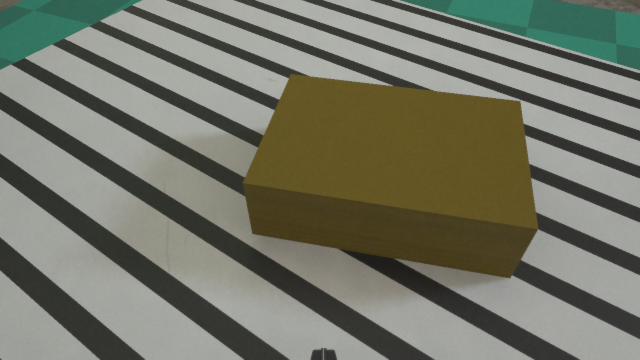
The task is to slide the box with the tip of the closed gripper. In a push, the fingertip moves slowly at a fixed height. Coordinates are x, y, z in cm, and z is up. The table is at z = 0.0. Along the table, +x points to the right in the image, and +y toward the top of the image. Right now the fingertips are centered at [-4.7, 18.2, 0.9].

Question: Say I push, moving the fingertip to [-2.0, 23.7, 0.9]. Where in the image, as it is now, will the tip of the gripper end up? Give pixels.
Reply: [402, 192]

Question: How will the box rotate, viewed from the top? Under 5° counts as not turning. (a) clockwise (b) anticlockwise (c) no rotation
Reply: b
